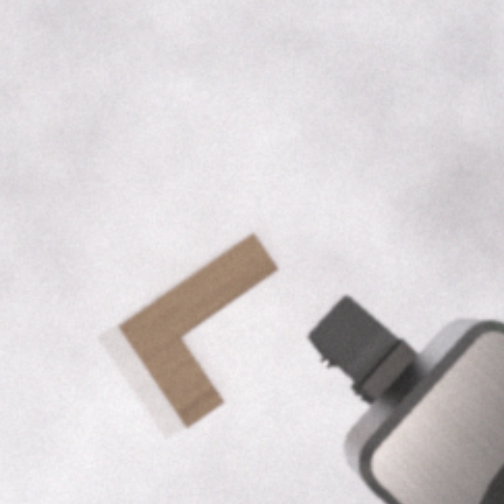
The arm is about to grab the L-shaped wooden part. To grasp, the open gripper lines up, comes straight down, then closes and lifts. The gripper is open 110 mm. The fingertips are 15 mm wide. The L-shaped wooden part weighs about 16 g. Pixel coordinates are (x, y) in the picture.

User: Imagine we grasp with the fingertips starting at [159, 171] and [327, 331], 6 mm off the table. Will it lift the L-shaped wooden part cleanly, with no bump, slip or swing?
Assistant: Yes
